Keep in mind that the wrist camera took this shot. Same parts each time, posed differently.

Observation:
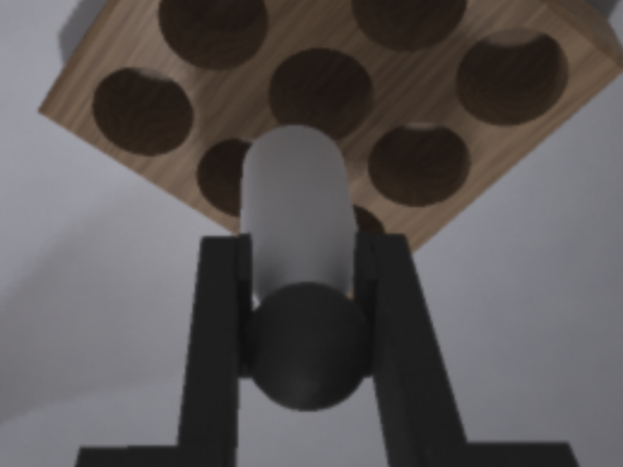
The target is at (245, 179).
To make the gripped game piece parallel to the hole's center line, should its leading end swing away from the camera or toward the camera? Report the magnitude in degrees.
9 degrees toward
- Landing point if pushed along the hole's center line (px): (296, 142)
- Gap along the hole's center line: 12.0 mm

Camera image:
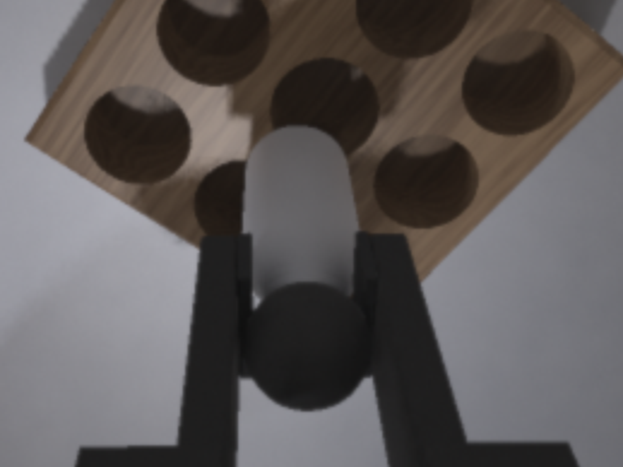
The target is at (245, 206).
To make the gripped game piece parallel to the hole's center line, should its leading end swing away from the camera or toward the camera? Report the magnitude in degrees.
0 degrees
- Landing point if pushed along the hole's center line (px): (296, 167)
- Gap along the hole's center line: 2.3 mm

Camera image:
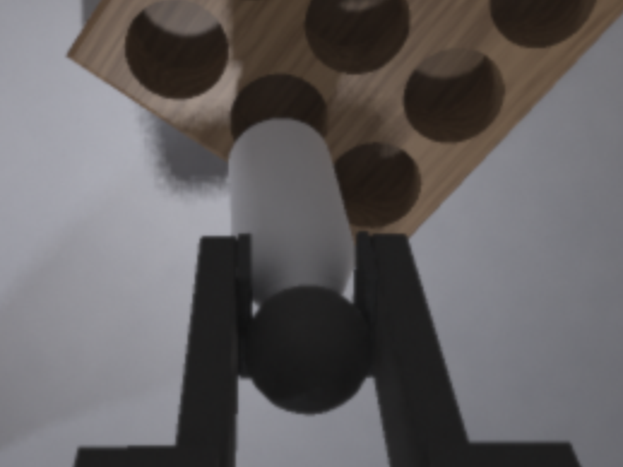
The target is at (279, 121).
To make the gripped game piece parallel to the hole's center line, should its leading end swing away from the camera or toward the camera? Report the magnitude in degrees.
2 degrees away
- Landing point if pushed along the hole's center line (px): (277, 131)
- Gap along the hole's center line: 18.6 mm

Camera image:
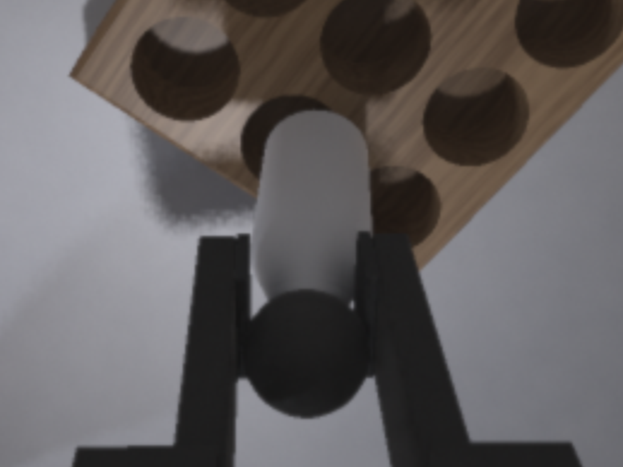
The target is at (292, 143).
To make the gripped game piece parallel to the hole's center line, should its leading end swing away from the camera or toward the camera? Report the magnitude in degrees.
4 degrees away
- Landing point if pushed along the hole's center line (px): (314, 142)
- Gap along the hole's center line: 7.2 mm
